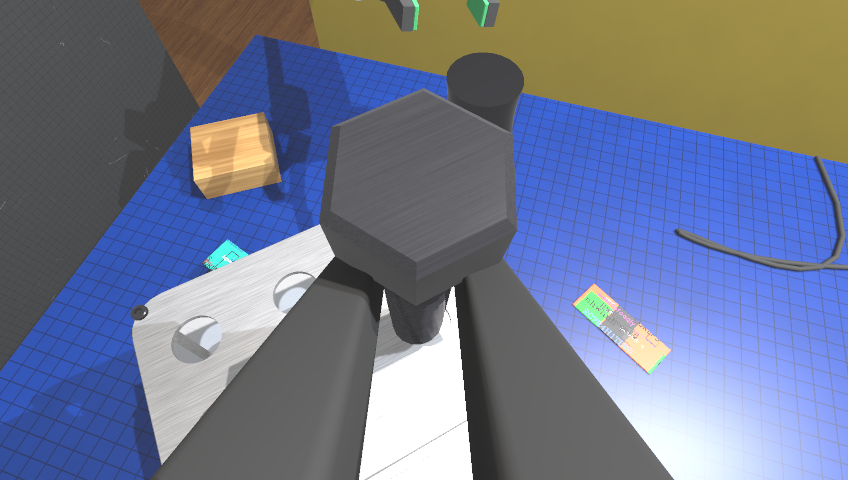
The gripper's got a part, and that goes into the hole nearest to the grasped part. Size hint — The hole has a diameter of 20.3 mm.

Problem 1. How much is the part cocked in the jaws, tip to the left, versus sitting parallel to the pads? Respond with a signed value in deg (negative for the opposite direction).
1
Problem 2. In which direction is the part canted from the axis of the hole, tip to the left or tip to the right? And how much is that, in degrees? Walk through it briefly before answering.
Tip at [417, 320]
50 mm back along its center line: [417, 284]
If it were straight, that would be at [414, 264]
The difference has a component of 3.1 px to the right
At about 3.38 px/mm, that's 3.1 / 3.38 = 0.9 mm
Its tail end leans asin(0.9 / 50) = 1° that way, so its tip points to the left
Answer: left, 1°
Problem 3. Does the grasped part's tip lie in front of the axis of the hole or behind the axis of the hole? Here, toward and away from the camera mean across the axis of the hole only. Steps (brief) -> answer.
Tip at [417, 320], hole at [426, 322]
Gap along the axis ≈ 11.0 mm
Pushed straight in, it lands at [417, 329]
Its miss has a component of 6.7 px toward the viewer
Scale that way ≈ 2.31 px/mm
Offset = 6.7 / 2.31 = 2.9 mm
Answer: in front
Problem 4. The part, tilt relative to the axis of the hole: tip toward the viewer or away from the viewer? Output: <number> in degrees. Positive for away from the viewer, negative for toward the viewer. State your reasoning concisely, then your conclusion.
Tip at [417, 320]
50 mm back along its center line: [417, 284]
If it were straight, that would be at [414, 264]
The difference has a component of 19.9 px toward the viewer
At about 3.07 px/mm, that's 19.9 / 3.07 = 6.5 mm
Its tail end leans asin(6.5 / 50) = 7° that way, so its tip points away from the viewer
Answer: 7
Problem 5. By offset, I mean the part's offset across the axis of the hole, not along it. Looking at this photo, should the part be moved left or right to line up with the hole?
It should be moved right.
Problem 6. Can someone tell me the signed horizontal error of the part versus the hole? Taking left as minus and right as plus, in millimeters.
-4.0 mm
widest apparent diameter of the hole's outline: 48 px
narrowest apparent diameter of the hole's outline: 46 px
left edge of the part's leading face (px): [394, 320]
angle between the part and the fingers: 49°
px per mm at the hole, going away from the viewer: 2.3
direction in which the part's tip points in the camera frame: [-0.02, 0.37, 0.93]
